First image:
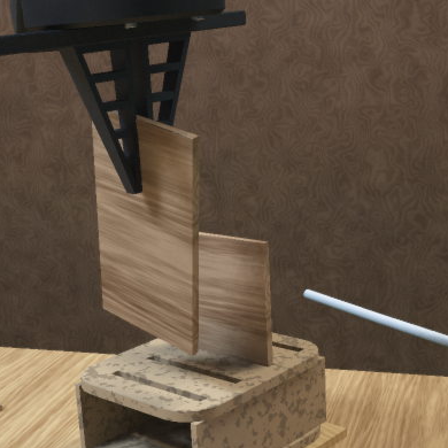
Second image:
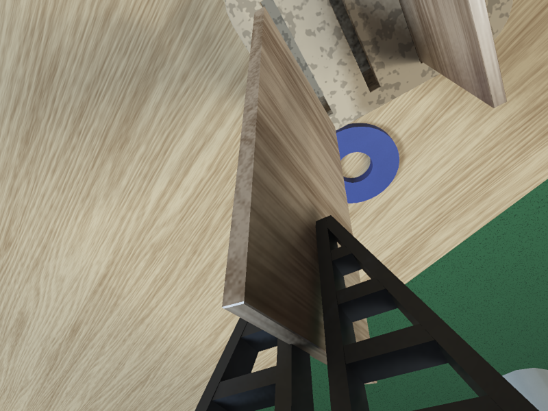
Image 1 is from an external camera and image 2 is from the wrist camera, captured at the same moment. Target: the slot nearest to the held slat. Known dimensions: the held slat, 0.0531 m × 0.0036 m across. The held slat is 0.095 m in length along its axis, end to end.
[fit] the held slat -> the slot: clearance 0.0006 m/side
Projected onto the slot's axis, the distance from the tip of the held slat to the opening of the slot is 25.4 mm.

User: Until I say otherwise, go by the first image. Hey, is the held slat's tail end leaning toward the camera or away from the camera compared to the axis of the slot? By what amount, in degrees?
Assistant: 15° toward
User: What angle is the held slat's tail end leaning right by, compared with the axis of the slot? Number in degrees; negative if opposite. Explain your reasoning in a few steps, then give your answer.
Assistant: Tip at [149, 329]
50 mm back along its center line: [145, 225]
If it were straight, that would be at [140, 214]
The difference has a component of 5.0 px right
At about 2.47 px/mm, that's 5.0 / 2.47 = 2.0 mm
Its tail end leans asin(2.0 / 50) = 2° that way, so its tip points left
Final answer: +2
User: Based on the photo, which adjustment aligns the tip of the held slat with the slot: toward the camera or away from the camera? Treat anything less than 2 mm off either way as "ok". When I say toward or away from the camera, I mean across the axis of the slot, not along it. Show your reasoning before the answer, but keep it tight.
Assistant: The first image: tip at [149, 329], slot at [157, 385]
The second image: tip at [300, 77], slot at [299, 63]
Let g be the gap along the axis, d the offset away from the first image's camera, and s the offset to the right in the first image
s ≈ -1.7 mm
In the first image it looks 23.6 mm out along the axis: 0.93 g + 0.38 d = 23.6
In the second image it looks 4.7 mm out along the axis: 0.23 g - 0.83 d + 0.5 s = 4.7
Solving: g = 25.2 mm, d = 0.3 mm
Final answer: ok
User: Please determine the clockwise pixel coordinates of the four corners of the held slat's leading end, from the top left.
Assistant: [103, 308], [109, 305], [198, 352], [192, 356]
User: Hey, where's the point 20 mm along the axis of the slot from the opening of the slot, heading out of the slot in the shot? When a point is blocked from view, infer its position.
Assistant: [153, 341]
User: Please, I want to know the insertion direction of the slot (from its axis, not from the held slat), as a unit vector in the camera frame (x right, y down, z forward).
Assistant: [0.06, 0.96, 0.27]
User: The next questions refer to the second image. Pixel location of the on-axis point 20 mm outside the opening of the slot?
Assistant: [303, 75]
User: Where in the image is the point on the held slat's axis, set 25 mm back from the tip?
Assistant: [303, 120]
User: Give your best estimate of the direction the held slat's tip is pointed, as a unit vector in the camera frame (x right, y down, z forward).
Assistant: [0.01, -0.78, 0.63]
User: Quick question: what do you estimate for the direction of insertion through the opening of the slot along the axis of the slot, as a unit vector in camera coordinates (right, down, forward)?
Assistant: [-0.01, -0.58, 0.81]
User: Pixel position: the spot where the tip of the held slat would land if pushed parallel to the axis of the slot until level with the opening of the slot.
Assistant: [296, 61]
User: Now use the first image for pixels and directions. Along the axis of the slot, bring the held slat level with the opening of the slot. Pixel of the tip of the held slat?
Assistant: [153, 385]
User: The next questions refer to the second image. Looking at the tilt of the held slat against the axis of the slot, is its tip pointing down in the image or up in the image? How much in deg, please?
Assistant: 15° up
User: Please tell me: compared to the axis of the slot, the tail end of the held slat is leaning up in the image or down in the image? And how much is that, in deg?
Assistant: 15° down
